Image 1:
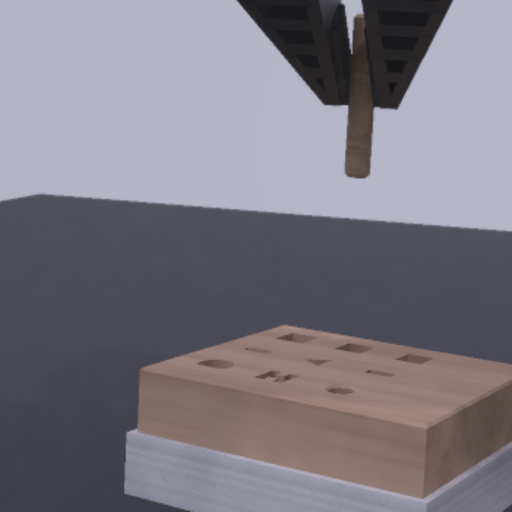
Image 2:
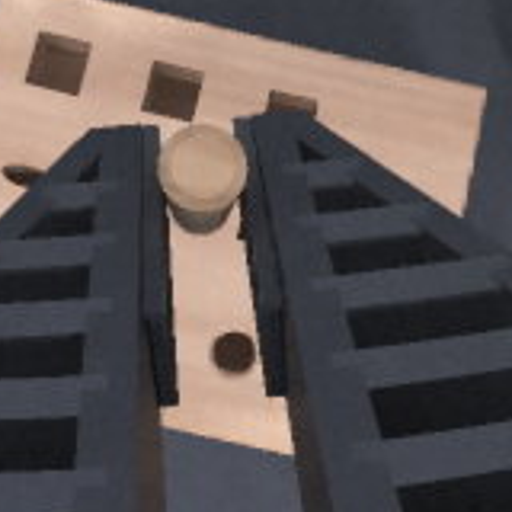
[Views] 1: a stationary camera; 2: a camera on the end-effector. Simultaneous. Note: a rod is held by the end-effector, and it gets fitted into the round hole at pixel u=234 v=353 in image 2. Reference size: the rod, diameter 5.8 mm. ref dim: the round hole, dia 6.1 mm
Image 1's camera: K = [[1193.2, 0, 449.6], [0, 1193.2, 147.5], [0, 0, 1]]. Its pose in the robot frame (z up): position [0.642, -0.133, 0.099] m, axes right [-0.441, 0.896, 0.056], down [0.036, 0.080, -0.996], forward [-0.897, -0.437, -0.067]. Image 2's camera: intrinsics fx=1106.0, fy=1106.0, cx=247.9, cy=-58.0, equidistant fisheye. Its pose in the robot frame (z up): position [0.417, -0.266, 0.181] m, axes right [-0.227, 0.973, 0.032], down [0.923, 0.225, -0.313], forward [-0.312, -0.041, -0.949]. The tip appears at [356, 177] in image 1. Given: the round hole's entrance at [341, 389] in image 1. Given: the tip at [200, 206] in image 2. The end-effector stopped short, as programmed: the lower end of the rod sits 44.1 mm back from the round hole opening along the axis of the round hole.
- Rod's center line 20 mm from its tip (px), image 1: [362, 89]
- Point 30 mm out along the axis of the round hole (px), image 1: [348, 250]
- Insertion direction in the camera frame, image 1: [-0.06, 1.00, 0.07]
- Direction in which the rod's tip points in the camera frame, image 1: [-0.07, 0.99, 0.08]
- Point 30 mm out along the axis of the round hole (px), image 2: [240, 367]
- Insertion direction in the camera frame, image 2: [-0.03, 0.31, 0.95]
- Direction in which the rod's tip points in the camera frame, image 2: [-0.05, 0.30, 0.95]
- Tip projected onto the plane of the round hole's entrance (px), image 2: [203, 231]
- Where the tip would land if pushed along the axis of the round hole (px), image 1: [347, 368]
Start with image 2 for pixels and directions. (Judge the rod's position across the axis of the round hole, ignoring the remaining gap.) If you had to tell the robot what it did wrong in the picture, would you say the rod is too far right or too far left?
I'd say it's too far left.
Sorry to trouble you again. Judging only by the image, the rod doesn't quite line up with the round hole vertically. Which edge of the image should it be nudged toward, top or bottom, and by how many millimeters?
Bottom, 17 mm
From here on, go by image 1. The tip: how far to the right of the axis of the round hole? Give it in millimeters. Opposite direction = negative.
1
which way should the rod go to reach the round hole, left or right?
left
